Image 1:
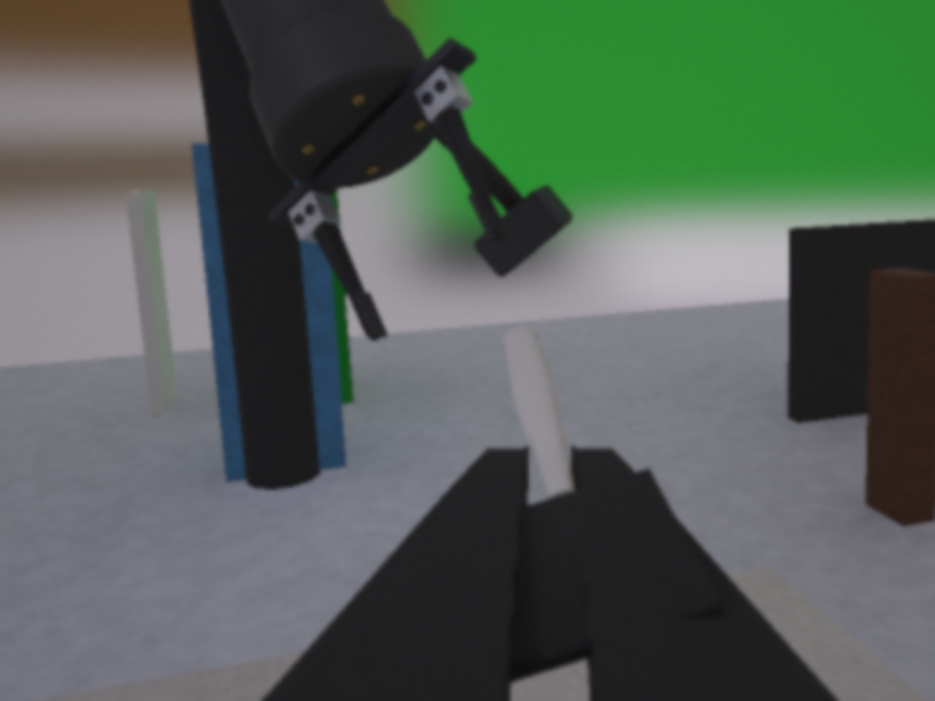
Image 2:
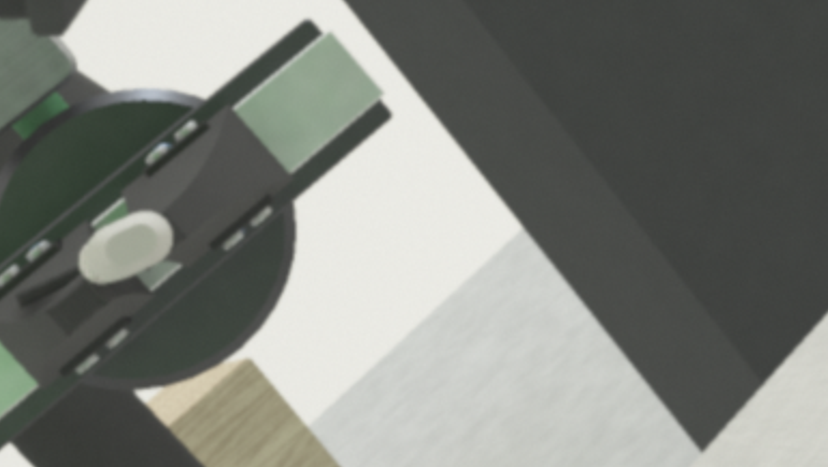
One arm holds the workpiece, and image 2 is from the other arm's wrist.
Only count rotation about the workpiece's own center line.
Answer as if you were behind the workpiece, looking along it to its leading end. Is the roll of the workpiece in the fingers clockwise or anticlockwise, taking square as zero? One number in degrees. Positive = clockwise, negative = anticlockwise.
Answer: -15.8

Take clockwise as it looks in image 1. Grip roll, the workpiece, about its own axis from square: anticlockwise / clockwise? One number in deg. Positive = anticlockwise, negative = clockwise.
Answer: 15.8

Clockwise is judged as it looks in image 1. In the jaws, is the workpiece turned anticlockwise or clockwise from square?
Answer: Anticlockwise
